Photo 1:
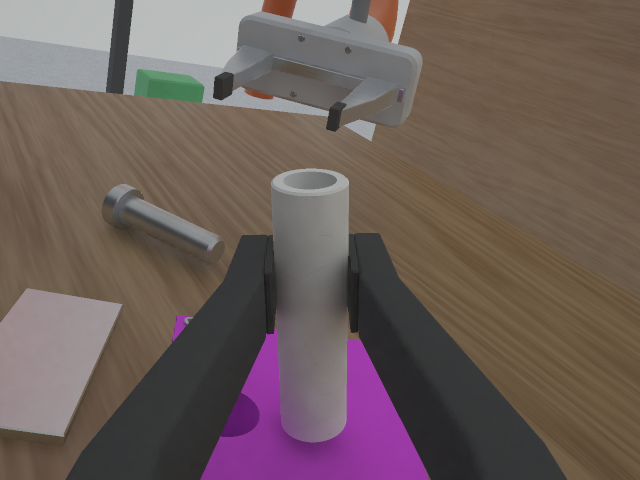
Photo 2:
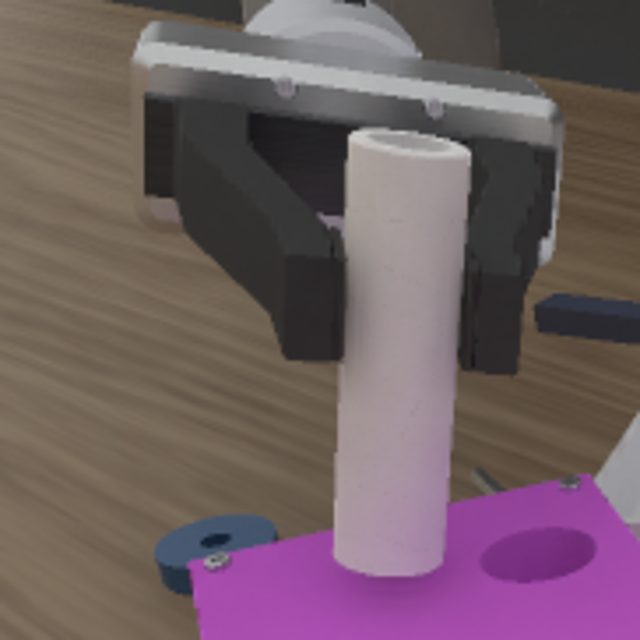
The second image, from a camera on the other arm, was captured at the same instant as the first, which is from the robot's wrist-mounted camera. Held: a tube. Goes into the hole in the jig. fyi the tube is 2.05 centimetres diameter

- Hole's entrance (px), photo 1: (223, 411)
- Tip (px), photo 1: (313, 419)
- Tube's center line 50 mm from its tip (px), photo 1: (311, 278)
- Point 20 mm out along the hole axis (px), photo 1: (234, 358)
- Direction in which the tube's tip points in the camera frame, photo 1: [0.01, 0.91, 0.42]
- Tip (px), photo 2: (389, 554)
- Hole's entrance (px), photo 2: (539, 554)
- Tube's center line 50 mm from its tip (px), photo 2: (402, 304)
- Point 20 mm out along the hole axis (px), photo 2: (523, 463)
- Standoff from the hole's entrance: 4.9 mm
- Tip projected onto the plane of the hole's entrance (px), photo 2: (394, 576)
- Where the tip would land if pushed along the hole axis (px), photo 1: (310, 431)

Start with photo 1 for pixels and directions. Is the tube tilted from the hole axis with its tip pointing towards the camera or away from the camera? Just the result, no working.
Away

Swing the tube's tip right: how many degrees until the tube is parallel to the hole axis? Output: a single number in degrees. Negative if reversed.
-14

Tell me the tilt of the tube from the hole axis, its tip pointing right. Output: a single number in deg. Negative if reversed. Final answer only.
14

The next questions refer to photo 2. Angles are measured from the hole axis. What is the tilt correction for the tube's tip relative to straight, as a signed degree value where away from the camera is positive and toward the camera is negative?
+2°
